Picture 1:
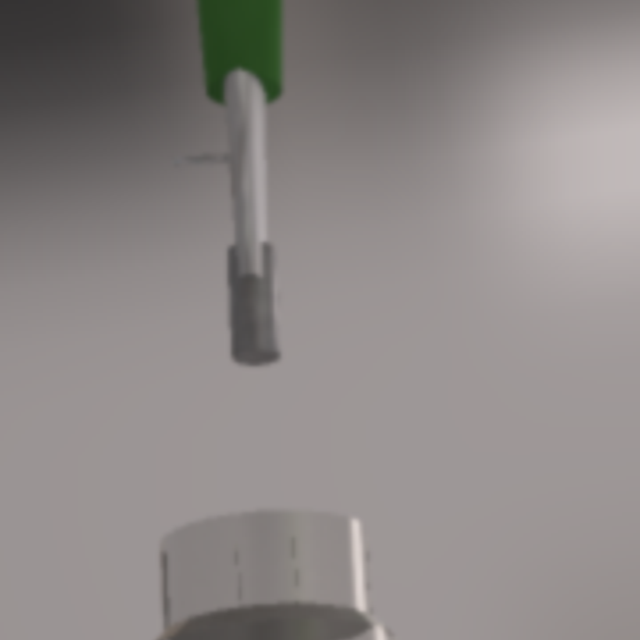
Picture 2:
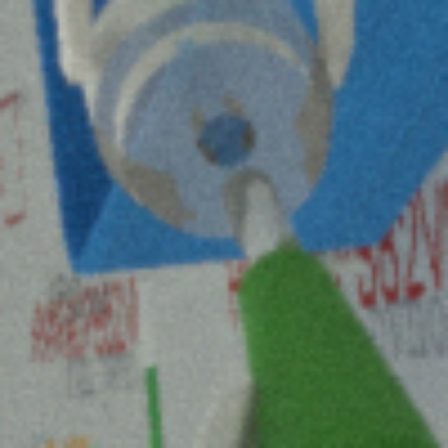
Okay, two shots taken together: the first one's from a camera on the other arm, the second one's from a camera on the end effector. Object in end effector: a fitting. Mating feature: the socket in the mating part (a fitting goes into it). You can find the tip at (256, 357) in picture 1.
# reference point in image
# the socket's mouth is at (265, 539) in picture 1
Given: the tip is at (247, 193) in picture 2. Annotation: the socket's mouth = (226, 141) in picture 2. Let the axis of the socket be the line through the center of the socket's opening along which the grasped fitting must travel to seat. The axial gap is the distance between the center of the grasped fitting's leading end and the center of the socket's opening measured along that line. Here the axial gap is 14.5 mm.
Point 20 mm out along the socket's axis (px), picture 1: (252, 291)
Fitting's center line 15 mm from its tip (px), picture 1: (248, 179)
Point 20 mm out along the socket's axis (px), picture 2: (257, 217)
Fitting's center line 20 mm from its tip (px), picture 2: (280, 280)
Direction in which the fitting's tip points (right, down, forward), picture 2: [-0.33, -0.21, 0.92]
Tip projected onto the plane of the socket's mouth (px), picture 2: (226, 139)
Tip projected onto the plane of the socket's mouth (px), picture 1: (265, 539)
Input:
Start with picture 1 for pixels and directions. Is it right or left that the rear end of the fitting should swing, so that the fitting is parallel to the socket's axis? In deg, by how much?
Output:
0°
